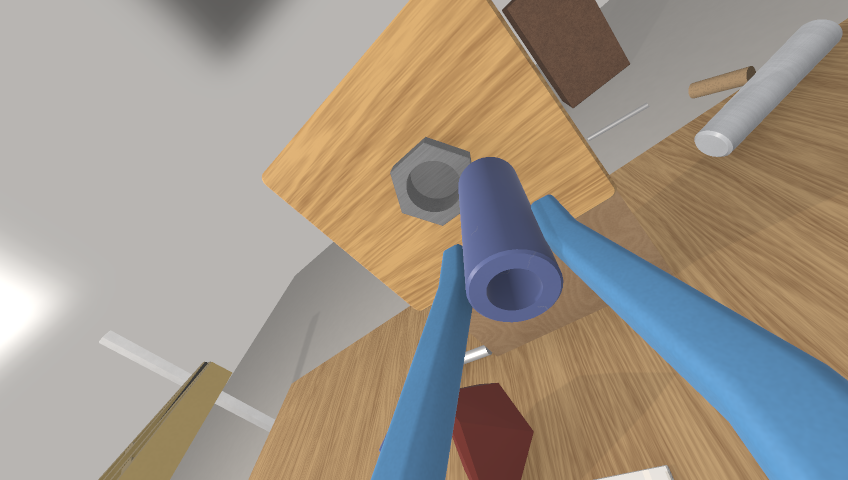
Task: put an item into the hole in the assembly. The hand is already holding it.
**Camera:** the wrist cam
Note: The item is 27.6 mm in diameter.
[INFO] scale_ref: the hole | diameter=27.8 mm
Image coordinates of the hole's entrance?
(433, 187)
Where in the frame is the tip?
(487, 185)
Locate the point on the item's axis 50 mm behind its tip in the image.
(502, 245)
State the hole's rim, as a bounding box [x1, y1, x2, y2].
[406, 160, 461, 212]
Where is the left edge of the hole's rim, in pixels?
(406, 187)
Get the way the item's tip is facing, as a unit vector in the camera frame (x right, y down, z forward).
[0.05, -0.55, 0.83]
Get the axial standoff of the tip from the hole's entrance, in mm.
6.9 mm
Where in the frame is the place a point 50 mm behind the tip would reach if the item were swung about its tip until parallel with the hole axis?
(495, 246)
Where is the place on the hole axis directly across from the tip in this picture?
(432, 193)
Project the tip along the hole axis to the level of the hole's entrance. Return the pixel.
(487, 179)
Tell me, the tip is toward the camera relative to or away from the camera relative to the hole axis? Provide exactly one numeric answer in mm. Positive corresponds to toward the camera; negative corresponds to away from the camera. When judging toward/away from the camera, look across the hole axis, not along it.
4.7
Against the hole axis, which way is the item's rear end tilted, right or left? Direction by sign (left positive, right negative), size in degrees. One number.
-3
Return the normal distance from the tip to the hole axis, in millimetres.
26.3 mm
